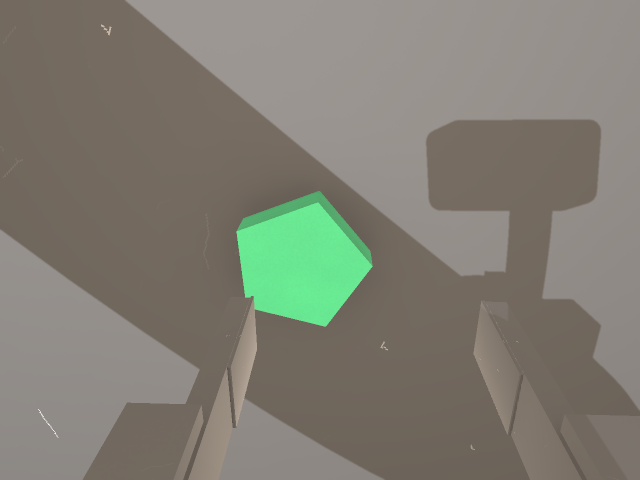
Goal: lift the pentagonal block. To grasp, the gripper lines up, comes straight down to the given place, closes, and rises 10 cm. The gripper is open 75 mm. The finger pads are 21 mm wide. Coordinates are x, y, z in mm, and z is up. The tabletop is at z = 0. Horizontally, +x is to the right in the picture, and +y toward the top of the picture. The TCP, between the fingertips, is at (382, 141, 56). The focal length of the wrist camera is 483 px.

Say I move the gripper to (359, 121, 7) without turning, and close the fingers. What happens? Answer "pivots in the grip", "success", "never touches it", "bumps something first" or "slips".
success

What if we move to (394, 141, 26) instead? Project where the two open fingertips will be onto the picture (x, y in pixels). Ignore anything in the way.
(297, 281) and (486, 284)

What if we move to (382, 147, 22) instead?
(268, 263) and (456, 266)

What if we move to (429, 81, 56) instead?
(385, 457) and (582, 463)

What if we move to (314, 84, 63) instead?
(82, 457) and (278, 463)

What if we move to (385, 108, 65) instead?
(266, 417) and (481, 422)

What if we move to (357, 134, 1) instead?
(220, 269) and (386, 271)

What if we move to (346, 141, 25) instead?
(180, 278) and (366, 281)
